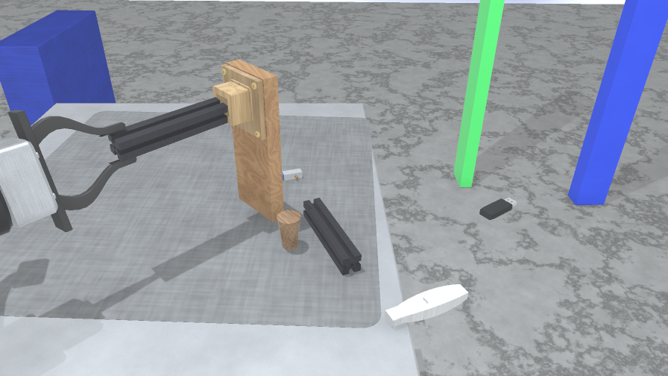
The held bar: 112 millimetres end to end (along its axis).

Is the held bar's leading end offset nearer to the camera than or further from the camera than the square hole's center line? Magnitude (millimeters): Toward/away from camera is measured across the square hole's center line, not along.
2.3 mm further
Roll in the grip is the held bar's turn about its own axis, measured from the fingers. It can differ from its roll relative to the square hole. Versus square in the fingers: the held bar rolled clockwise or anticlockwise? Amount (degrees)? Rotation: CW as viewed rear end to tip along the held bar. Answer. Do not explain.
25° clockwise
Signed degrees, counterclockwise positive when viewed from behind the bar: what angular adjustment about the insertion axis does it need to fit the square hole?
+10
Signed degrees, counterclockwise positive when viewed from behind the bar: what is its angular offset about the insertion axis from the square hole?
-10
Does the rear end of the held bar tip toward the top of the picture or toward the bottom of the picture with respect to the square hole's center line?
down
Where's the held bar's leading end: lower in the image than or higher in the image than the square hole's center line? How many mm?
3.4 mm lower
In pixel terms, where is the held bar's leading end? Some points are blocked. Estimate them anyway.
[221, 109]
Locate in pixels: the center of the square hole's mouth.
[222, 105]
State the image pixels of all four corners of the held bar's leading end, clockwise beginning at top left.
[215, 96], [227, 105], [227, 122], [216, 113]
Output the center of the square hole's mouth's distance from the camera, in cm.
53.3 cm
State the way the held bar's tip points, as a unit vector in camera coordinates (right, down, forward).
[0.70, -0.38, 0.60]
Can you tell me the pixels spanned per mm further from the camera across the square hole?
0.5
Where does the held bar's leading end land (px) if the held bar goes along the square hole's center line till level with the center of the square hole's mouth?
[222, 109]
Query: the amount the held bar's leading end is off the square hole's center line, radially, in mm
4.1
